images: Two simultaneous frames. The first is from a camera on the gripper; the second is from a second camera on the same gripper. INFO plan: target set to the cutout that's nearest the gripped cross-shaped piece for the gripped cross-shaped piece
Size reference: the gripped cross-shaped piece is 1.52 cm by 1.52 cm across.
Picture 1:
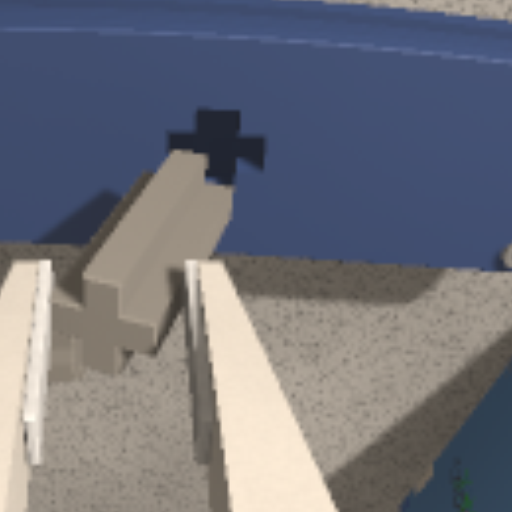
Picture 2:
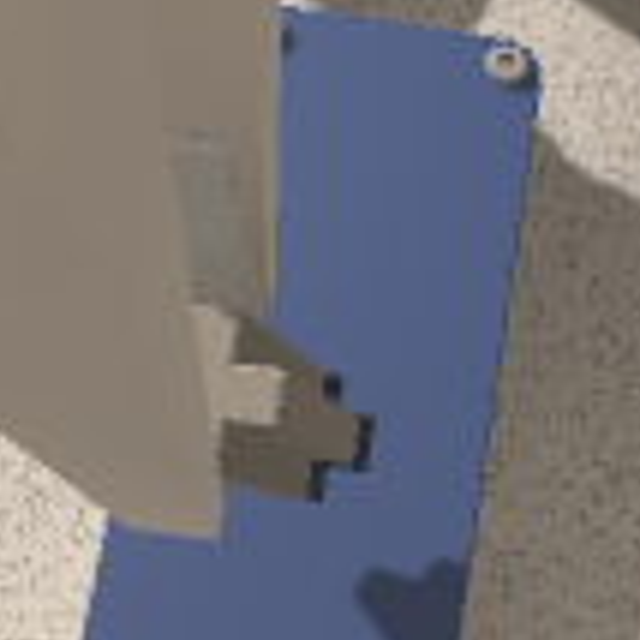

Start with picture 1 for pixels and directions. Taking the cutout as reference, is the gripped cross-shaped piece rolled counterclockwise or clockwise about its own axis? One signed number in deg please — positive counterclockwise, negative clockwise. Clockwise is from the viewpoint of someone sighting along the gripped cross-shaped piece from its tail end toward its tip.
0
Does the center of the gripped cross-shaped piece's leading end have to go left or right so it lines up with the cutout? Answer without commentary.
Right
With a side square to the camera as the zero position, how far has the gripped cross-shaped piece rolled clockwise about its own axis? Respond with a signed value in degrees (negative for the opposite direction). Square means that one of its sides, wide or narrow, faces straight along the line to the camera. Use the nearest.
-25
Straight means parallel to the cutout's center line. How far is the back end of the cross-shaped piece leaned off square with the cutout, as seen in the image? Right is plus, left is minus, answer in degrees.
-15°
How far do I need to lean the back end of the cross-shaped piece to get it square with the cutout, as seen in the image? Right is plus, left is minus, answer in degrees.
15°
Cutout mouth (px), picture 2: (304, 434)
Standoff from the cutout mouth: 12.8 mm
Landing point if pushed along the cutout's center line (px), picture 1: (190, 150)
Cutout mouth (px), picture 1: (215, 151)
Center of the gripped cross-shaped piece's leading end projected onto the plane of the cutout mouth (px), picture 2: (297, 466)
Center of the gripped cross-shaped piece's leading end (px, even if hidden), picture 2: (294, 433)
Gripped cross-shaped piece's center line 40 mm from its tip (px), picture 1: (100, 328)
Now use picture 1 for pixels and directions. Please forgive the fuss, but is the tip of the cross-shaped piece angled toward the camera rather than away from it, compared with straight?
No
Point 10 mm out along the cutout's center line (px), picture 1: (215, 184)
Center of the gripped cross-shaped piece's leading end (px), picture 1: (188, 192)
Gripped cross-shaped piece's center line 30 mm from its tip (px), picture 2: (229, 403)
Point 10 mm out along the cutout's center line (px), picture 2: (302, 406)
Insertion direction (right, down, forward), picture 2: [-0.07, 0.25, 0.97]
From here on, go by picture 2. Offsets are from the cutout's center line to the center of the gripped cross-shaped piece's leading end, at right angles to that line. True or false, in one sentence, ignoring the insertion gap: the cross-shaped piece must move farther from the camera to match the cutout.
True, it must move farther from the camera.
